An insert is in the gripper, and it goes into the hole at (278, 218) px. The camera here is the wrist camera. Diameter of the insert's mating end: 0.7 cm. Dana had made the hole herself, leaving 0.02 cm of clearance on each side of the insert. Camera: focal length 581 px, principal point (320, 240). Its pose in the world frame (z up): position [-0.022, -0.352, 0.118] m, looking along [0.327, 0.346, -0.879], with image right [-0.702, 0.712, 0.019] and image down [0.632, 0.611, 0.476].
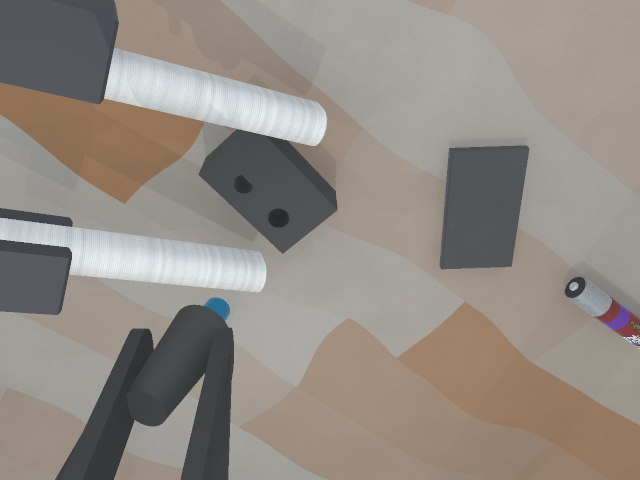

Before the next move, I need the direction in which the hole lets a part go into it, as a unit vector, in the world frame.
[0.00, 0.00, -1.00]
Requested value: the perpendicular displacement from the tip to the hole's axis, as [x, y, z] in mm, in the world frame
[-10.3, 9.2, 0.0]
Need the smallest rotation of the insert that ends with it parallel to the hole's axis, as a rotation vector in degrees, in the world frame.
[-12, -11, 0]
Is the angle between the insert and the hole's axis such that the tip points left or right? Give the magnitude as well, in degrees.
right, 15.6 degrees
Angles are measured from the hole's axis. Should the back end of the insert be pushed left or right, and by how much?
Right, 15.6°
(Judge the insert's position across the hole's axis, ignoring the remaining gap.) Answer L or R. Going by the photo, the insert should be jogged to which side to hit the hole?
R
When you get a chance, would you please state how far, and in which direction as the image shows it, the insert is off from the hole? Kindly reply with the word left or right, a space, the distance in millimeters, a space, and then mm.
left 13 mm
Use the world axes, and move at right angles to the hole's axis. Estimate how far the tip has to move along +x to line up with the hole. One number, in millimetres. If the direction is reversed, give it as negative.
-10
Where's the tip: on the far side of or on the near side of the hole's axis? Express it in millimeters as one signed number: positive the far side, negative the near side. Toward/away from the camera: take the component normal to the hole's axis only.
4
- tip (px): (218, 307)
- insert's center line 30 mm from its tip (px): (164, 382)
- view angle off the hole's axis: 26.4 degrees
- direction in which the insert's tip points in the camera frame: [0.25, -0.45, 0.86]
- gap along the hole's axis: 52 mm
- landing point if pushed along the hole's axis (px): (238, 220)
